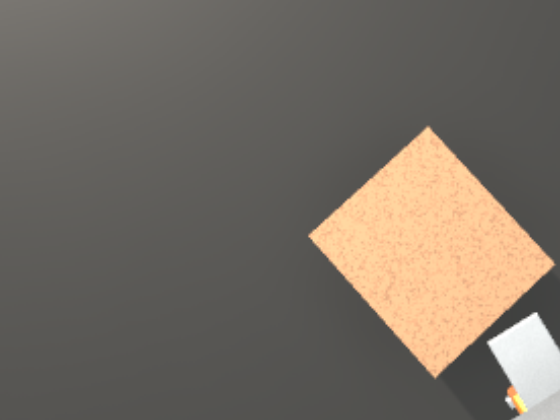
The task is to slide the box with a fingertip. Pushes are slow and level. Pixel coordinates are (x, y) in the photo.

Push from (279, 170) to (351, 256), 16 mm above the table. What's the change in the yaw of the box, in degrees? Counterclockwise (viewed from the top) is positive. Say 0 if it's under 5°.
35
